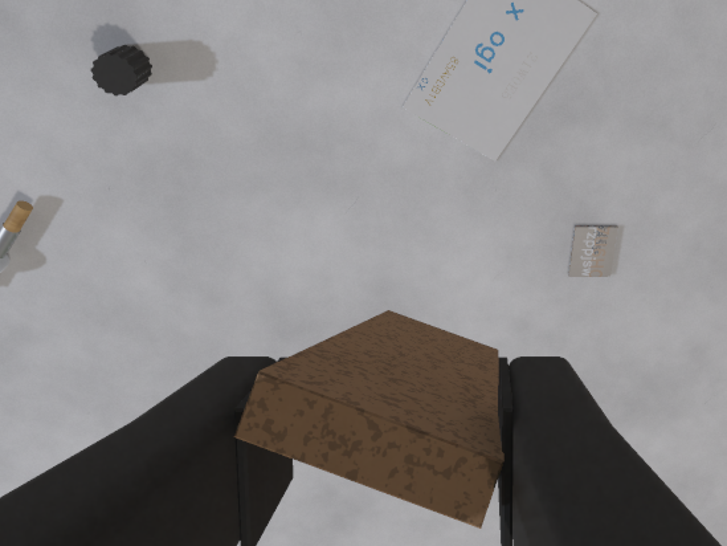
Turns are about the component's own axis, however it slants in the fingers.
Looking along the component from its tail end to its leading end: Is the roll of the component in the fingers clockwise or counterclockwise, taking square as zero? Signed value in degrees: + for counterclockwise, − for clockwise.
-19
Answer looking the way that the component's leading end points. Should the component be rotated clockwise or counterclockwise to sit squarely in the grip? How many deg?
19° counterclockwise
